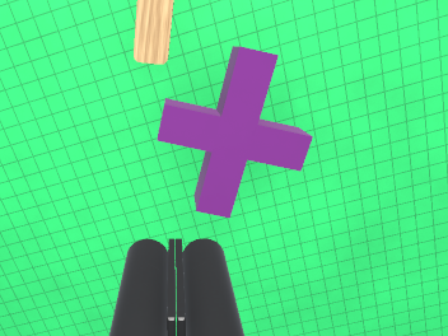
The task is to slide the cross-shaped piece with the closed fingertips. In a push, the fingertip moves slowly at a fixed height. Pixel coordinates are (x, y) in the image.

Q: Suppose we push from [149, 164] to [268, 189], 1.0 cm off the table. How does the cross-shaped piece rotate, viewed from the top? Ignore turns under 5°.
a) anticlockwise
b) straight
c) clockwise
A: a
